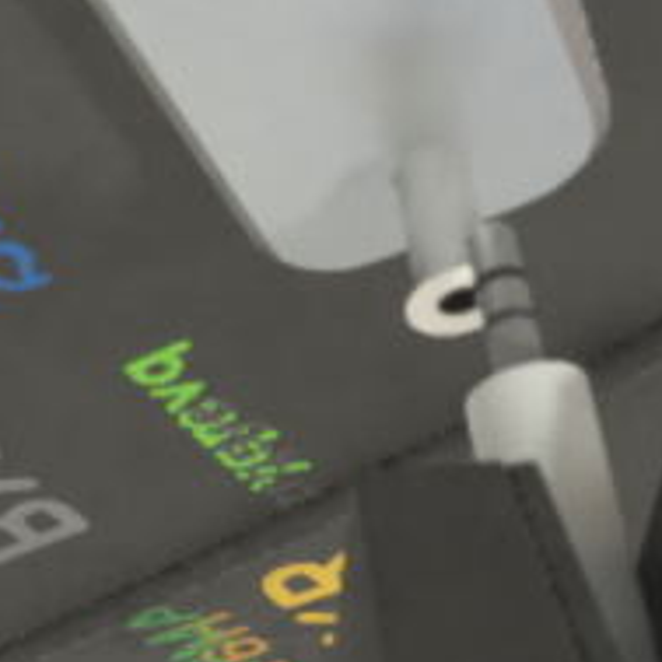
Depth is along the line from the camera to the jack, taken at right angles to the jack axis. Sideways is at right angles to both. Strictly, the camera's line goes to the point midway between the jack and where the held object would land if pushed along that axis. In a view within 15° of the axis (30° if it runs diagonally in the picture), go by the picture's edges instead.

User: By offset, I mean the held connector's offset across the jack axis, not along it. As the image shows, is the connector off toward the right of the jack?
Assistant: Yes
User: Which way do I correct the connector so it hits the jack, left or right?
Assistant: left
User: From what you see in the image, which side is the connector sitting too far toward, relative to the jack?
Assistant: The right
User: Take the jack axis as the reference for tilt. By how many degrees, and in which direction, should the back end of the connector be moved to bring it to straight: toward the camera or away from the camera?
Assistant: 4°, toward the camera
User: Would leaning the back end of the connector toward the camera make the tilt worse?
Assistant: No
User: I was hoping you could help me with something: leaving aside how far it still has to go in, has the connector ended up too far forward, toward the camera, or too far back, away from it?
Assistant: forward
